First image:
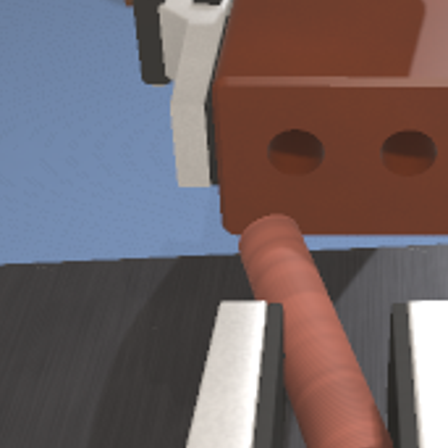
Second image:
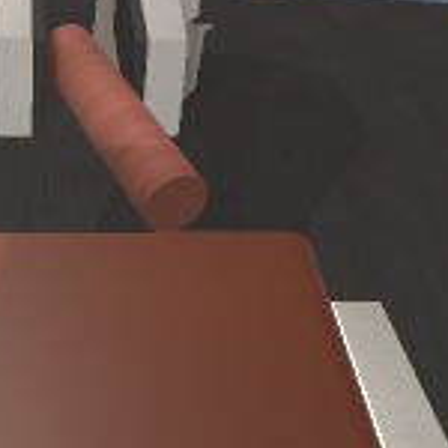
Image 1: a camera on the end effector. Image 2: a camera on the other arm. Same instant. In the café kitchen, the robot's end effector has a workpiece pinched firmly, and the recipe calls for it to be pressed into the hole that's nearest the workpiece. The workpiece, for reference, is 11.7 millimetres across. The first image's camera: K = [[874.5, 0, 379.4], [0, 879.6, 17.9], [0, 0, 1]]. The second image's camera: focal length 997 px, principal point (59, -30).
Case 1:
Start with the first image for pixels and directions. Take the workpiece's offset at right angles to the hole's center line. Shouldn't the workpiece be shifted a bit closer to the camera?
Yes

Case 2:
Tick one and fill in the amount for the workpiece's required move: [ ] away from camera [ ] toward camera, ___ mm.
Toward camera, 1 mm

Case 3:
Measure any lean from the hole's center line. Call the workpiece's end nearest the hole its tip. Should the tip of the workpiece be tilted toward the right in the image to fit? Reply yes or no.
yes

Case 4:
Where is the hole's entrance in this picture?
(295, 153)

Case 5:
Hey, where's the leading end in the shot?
(269, 239)

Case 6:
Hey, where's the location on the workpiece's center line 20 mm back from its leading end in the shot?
(300, 320)

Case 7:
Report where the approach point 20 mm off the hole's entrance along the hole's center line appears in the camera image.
(290, 218)

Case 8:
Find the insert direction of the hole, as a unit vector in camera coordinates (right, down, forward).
[-0.03, -0.49, 0.87]

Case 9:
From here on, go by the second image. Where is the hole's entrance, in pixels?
(174, 322)

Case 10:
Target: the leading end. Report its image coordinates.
(176, 203)

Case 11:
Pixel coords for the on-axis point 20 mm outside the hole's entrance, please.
(158, 223)

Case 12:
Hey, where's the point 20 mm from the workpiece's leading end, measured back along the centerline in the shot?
(125, 132)

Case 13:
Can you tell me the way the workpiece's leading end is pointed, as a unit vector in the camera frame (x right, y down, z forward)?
[0.36, 0.45, -0.82]

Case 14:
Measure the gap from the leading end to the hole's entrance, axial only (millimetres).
25

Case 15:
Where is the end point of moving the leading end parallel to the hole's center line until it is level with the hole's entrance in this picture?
(200, 325)

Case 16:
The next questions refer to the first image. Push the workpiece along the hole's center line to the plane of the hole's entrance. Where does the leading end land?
(278, 155)

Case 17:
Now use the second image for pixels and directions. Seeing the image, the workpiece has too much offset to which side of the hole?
The right

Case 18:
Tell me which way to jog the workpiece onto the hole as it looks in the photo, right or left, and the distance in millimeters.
Left, 3 millimeters
